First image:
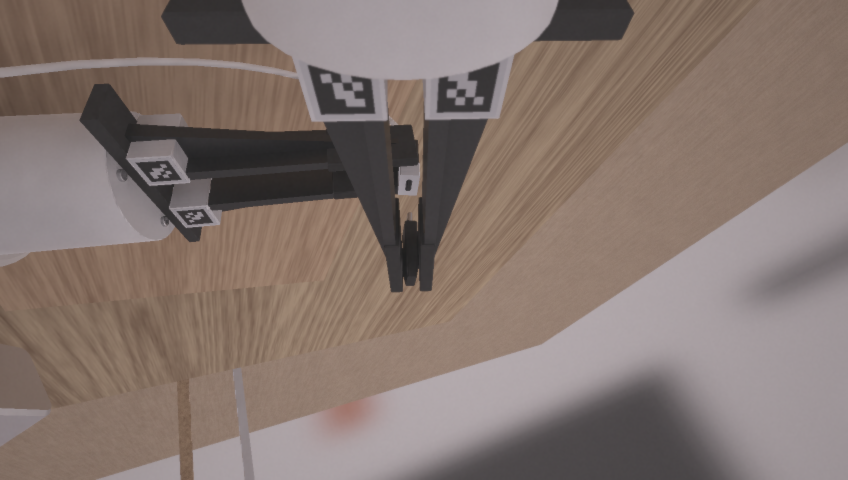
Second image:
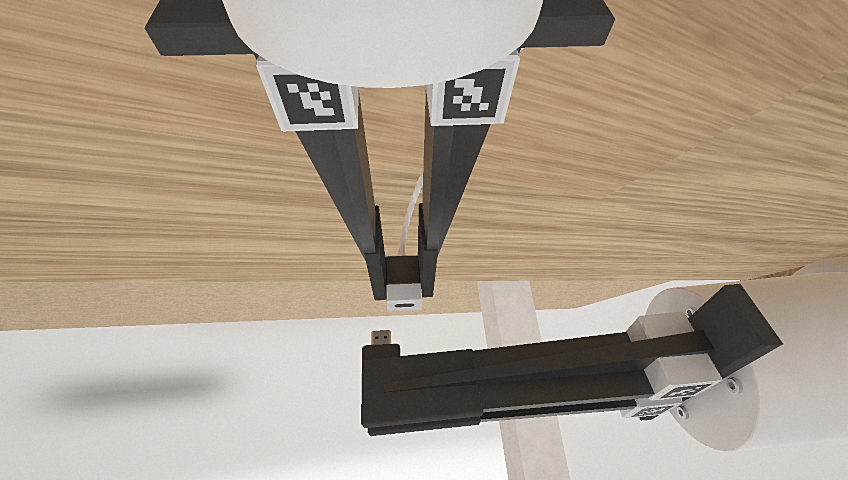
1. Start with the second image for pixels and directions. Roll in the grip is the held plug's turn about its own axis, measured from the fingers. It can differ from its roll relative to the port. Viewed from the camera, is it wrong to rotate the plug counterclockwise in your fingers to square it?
No

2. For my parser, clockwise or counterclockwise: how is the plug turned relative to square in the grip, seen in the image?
clockwise

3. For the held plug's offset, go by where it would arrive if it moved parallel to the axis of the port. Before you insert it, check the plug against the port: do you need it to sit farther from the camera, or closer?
Closer

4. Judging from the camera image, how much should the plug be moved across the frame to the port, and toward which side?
10.5 mm toward the right

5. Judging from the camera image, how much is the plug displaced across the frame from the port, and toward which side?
10.5 mm toward the left

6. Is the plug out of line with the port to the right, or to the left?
left
